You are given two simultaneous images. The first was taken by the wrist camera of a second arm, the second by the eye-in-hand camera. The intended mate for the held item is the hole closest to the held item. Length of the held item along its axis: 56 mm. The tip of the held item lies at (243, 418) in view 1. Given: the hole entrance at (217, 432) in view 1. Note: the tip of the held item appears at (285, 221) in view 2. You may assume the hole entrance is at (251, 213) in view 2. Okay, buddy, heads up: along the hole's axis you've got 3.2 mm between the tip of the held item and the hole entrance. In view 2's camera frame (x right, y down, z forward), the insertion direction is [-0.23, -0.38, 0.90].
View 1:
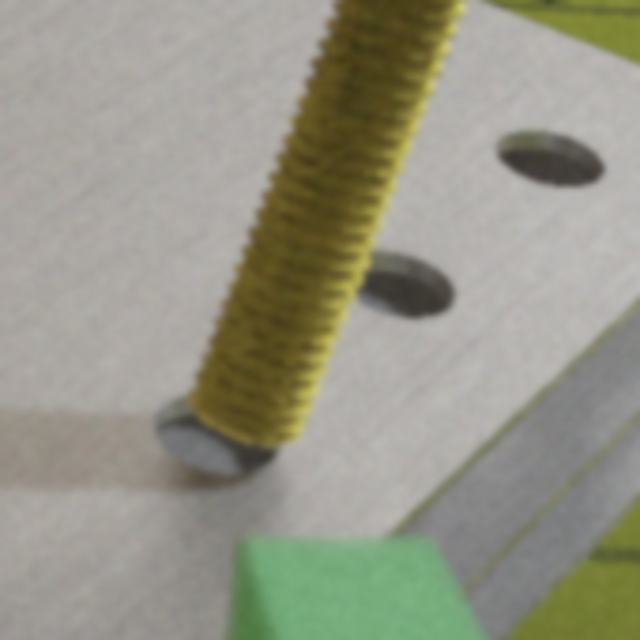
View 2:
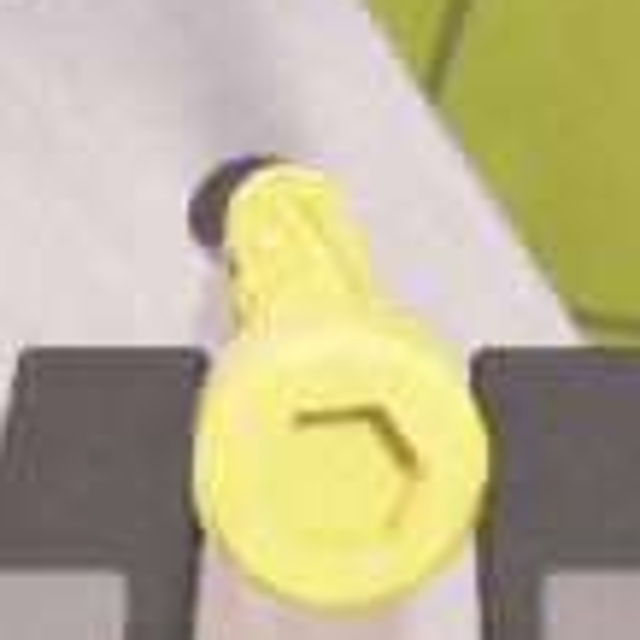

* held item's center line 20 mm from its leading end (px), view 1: (325, 199)
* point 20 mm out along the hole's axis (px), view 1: (259, 234)
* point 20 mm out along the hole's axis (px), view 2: (298, 339)
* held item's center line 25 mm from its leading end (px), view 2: (305, 309)
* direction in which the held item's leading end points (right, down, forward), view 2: [-0.10, -0.15, 0.98]
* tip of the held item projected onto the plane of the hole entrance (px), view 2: (278, 203)
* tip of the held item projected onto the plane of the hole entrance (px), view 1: (236, 448)

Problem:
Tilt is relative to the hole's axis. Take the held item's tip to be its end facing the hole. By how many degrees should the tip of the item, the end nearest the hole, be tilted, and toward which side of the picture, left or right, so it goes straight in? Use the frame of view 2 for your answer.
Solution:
2° to the left

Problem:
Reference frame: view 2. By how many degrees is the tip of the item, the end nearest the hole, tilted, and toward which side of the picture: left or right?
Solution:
2° to the right

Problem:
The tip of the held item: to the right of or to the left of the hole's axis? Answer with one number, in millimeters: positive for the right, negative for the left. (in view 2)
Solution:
2.4

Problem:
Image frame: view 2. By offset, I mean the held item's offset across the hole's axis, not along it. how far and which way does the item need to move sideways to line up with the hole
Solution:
2.4 mm left

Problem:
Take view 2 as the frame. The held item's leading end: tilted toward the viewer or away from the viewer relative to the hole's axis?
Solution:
away
